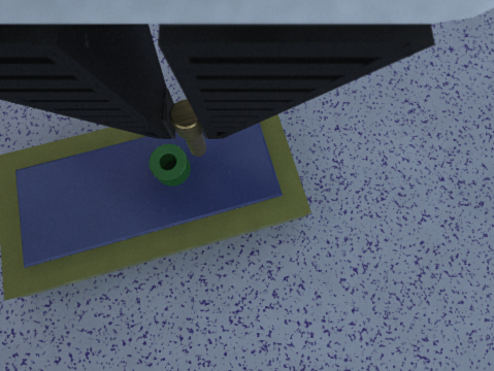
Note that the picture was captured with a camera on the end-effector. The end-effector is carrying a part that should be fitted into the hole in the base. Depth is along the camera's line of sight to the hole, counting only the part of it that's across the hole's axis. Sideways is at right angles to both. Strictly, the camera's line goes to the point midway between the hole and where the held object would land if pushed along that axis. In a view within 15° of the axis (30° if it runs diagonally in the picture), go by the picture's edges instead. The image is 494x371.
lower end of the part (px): (198, 148)
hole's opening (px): (167, 161)
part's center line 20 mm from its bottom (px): (191, 129)
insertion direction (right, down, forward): [0.00, 0.30, 0.95]
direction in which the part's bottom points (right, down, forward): [0.00, 0.30, 0.96]
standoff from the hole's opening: 3.6 mm
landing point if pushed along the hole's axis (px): (199, 151)
